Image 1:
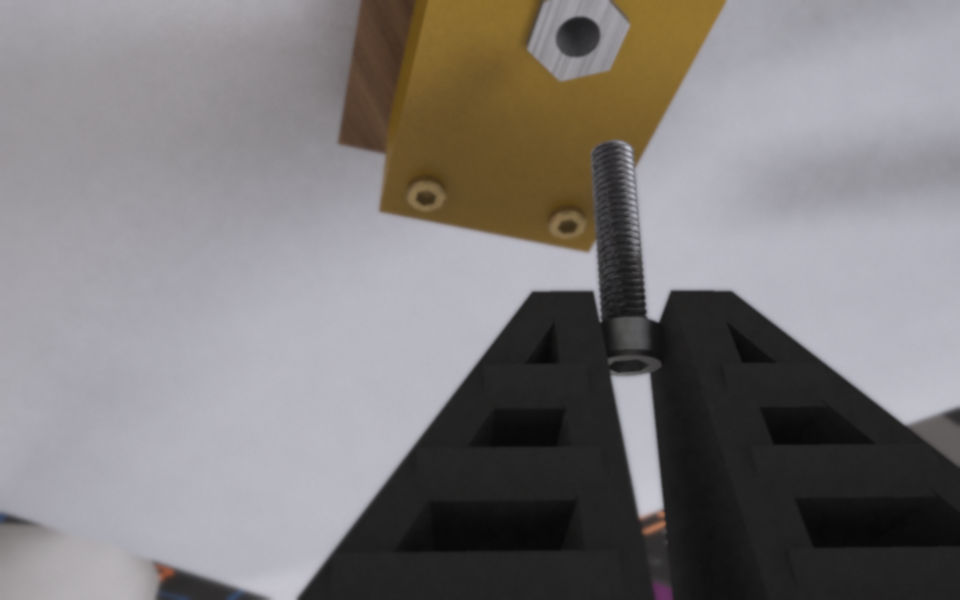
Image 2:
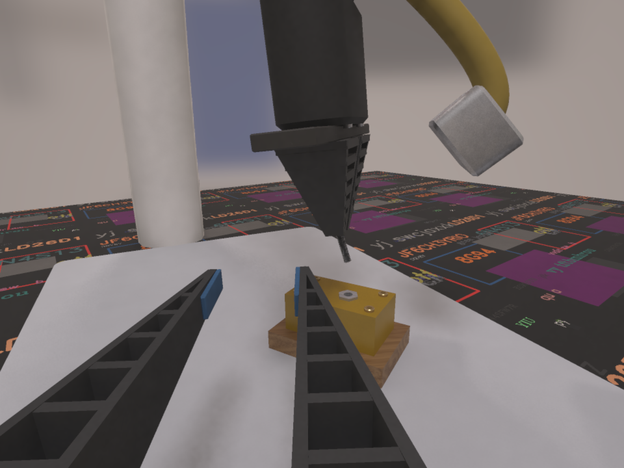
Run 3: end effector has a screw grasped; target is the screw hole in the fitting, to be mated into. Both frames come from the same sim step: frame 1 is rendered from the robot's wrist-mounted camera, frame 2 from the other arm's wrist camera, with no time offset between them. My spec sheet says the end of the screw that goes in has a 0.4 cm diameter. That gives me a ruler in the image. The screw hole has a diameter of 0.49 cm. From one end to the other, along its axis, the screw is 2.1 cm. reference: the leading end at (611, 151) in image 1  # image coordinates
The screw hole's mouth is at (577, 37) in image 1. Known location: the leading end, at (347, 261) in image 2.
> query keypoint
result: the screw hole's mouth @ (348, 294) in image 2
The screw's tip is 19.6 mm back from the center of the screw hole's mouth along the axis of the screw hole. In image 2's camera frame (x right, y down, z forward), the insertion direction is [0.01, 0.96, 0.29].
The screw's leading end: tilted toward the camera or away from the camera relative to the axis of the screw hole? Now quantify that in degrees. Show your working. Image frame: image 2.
If it were straight, the screw would be seen about 69° from end-on
It's seen about 74° from end-on
Its tail end leans 74 - 69 = 5° away from the camera, so its leading end points toward the camera
Answer: Toward, 5 degrees
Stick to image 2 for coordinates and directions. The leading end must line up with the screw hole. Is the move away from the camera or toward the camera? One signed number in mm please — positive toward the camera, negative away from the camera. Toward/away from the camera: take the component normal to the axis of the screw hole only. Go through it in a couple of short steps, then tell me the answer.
Image 2: leading end at (347, 261), screw hole at (348, 294)
Image 1: leading end at (611, 151), screw hole at (577, 37)
Let g be the gap along the axis, d the offset away from image 2's camera, and s the offset to the right in image 2
s ≈ -0.6 mm
In image 2 it looks 17.1 mm out along the axis: 0.9 g + 0.44 d = 17.1
In image 1 it looks 1.2 mm across the axis (right is positive): -1.0 d + 0.09 s = 1.2
Solving: g = 19.6 mm, d = -1.3 mm
Answer: -1.3
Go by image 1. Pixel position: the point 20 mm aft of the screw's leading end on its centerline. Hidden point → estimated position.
(626, 356)
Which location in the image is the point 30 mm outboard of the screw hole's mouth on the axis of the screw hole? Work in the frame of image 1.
(611, 226)
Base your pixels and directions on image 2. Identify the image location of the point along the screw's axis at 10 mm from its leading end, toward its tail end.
(342, 243)
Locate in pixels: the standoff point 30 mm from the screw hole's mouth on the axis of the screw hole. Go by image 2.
(349, 242)
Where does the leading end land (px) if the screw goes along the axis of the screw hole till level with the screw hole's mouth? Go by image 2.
(347, 295)
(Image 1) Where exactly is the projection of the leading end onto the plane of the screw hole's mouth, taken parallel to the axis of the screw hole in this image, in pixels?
(590, 40)
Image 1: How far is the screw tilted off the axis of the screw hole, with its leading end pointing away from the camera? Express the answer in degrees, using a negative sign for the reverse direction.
-17
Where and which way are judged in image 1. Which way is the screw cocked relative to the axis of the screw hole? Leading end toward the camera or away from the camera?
Toward
